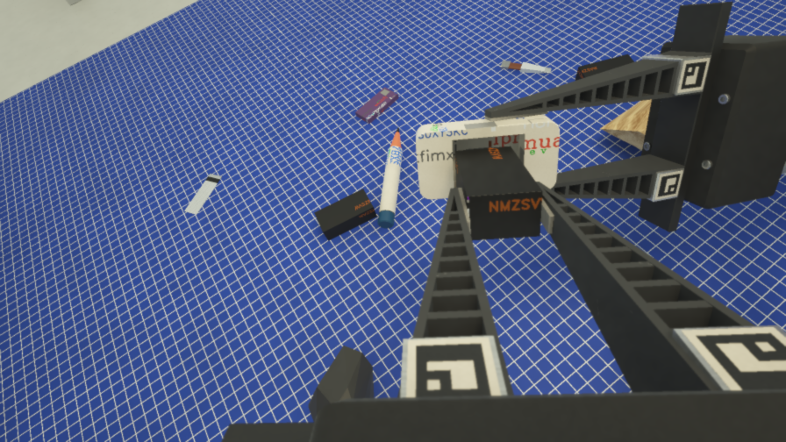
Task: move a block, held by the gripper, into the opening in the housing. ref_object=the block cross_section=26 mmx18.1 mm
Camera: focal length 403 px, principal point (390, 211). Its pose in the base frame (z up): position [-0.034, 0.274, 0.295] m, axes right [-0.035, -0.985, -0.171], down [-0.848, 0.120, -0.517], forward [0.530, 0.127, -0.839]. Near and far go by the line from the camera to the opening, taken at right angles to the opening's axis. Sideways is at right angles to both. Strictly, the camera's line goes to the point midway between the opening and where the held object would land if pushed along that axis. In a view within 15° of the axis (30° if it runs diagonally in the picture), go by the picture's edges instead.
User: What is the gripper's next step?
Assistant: Move the block 3.1 mm right. Then slide it straight in.
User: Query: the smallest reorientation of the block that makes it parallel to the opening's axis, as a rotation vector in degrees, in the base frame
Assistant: [0, 0, 0]
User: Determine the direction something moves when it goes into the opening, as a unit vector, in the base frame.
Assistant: [0.84, 0.00, -0.54]
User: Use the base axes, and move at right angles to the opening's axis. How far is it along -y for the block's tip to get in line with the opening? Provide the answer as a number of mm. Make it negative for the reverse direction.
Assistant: 2.8
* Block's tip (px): (482, 166)
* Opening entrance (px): (488, 163)
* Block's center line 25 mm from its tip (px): (490, 186)
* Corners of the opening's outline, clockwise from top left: (451, 140), (525, 133), (523, 185), (454, 190)
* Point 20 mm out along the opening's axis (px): (495, 177)
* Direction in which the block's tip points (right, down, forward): [0.06, -0.43, 0.90]
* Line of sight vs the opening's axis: 21 degrees
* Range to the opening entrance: 20.1 cm
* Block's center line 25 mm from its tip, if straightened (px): (490, 186)
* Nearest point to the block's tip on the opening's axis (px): (488, 163)
